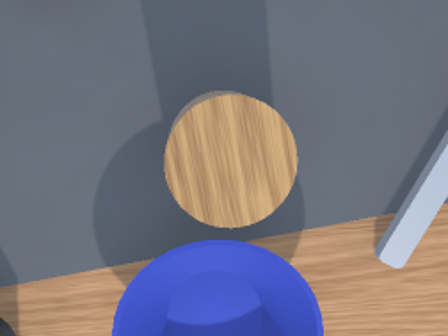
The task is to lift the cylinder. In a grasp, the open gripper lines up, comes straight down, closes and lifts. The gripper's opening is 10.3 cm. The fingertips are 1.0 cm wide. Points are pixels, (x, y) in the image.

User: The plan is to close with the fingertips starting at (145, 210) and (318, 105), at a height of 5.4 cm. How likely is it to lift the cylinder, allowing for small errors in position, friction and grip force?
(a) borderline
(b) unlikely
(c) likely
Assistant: c
